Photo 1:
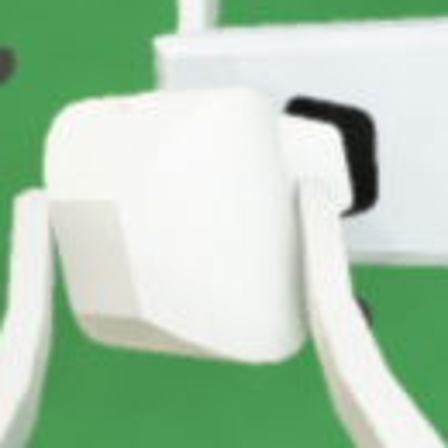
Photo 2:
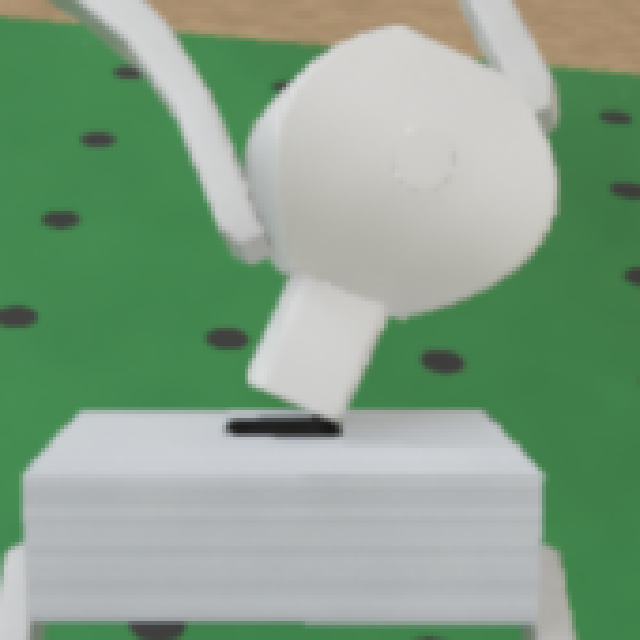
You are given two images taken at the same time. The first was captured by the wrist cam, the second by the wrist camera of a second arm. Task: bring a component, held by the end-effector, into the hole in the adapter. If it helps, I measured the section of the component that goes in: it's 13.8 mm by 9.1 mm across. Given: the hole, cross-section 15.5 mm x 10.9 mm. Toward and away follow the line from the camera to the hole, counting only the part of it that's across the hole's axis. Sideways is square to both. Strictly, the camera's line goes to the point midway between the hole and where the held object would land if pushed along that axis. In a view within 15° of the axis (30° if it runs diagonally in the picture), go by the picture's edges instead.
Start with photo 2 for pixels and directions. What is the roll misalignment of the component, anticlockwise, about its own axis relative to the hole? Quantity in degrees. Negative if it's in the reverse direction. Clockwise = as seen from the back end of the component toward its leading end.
6
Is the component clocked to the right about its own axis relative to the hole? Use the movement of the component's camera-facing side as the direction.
yes
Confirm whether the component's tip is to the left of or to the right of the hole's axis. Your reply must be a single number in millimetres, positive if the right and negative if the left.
0.8
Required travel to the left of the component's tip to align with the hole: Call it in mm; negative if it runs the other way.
0.8
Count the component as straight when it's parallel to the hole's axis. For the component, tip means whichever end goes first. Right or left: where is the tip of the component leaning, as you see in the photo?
left
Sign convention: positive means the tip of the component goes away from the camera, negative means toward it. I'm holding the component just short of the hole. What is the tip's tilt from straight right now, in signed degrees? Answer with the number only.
-7
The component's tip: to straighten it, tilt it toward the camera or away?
Away, by 7°.
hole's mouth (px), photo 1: (331, 160)
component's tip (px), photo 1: (318, 167)
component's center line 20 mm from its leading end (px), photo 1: (203, 213)
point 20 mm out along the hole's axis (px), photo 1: (278, 191)
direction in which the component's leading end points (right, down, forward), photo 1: [0.75, -0.25, 0.62]
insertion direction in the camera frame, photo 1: [0.43, -0.16, 0.89]
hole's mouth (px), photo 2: (282, 426)
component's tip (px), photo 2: (290, 400)
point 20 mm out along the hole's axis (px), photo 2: (282, 225)
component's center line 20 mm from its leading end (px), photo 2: (371, 216)
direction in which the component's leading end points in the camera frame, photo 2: [-0.40, 0.91, 0.08]
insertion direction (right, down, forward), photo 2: [0.01, 0.98, 0.19]
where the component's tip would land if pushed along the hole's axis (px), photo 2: (290, 425)
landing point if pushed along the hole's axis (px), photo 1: (325, 163)
